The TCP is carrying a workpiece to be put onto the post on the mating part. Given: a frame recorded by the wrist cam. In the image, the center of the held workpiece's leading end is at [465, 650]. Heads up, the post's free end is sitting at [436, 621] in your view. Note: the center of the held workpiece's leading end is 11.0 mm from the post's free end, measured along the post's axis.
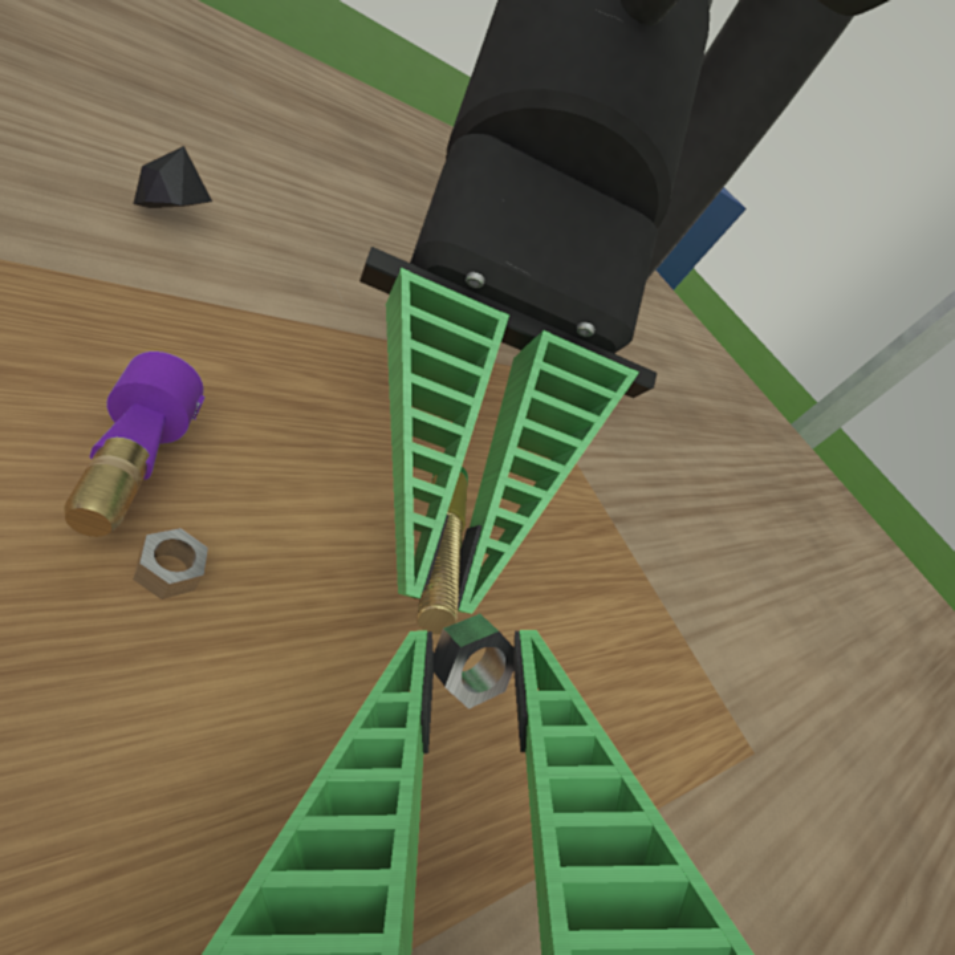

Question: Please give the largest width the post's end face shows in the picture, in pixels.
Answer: 40
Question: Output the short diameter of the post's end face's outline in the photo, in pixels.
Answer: 29
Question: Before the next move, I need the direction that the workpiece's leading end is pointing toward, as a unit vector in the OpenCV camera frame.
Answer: [-0.48, -0.28, 0.83]
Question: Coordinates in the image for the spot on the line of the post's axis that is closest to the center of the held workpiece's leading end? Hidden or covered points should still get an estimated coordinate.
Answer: [433, 656]
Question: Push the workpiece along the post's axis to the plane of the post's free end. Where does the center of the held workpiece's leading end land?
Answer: [466, 614]
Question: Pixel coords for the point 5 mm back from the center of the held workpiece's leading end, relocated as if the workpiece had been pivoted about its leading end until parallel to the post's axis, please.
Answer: [464, 667]
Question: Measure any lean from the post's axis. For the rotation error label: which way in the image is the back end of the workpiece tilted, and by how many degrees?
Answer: Right, 29°
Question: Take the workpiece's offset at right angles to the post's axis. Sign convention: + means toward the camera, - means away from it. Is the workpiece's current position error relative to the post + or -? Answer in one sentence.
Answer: The error is +.
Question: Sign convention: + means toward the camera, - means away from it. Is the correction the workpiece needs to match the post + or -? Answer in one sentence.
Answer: The correction is -.
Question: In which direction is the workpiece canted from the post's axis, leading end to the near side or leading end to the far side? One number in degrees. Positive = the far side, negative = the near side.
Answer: 16
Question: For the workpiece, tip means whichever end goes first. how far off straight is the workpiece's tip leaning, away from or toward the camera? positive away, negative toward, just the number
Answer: +16°
